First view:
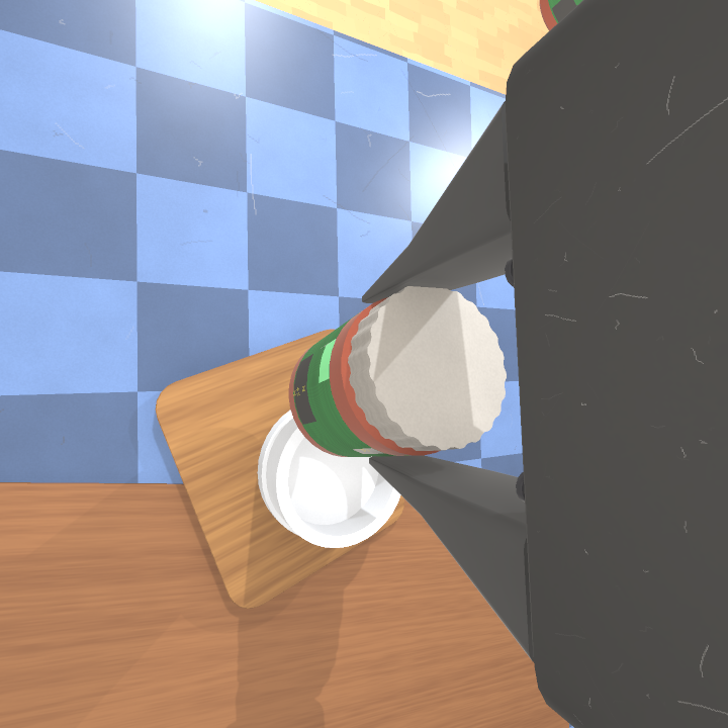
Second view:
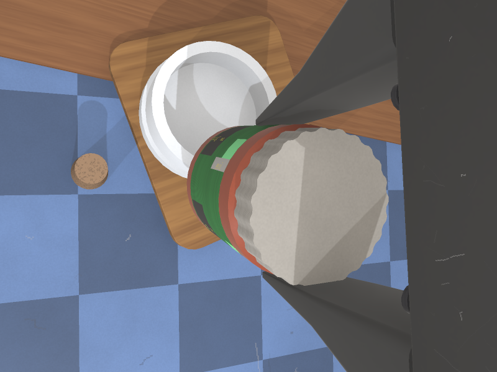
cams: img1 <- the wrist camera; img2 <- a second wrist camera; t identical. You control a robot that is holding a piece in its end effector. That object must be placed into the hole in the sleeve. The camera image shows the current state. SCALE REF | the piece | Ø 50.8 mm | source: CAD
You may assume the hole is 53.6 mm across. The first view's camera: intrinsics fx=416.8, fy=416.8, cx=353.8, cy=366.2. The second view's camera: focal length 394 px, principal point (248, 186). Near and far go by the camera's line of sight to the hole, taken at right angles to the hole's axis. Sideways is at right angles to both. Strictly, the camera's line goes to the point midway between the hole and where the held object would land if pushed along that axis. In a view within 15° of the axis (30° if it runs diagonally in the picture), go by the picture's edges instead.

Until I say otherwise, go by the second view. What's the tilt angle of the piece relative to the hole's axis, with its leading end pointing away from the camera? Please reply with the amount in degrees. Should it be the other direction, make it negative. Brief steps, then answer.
Leading end at (240, 182)
50 mm back along its center line: (296, 200)
If it were straight, that would be at (297, 176)
The difference has a component of 8.9 px nearer to the camera
At about 2.63 px/mm, that's 8.9 / 2.63 = 3.4 mm
Its tail end leans asin(3.4 / 50) = 4° that way, so its leading end points further from the camera
Answer: 4

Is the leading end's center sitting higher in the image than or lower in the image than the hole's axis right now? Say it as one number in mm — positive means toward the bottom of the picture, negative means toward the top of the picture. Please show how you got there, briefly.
Leading end at (240, 182), hole at (219, 107)
Gap along the axis ≈ 12.4 mm
Pushed straight in, it lands at (230, 183)
Its miss has a component of 75.2 px toward the bottom of the picture
Scale that way ≈ 2.1 px/mm
Offset = 75.2 / 2.1 = 35.8 mm
Answer: 35.8

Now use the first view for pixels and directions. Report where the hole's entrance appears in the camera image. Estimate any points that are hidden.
(345, 475)

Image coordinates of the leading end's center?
(345, 396)

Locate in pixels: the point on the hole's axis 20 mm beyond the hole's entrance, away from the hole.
(365, 485)

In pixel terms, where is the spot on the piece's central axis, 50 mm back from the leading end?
(410, 374)

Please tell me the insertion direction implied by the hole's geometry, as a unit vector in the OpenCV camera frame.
[-0.44, 0.04, 0.90]

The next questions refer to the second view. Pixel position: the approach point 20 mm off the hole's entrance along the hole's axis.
(235, 97)

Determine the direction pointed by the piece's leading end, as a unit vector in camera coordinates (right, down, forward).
[-0.39, -0.13, 0.91]

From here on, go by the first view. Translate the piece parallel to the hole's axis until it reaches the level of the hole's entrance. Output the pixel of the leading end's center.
(333, 395)

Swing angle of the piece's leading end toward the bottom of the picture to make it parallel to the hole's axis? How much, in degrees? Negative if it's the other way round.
-9
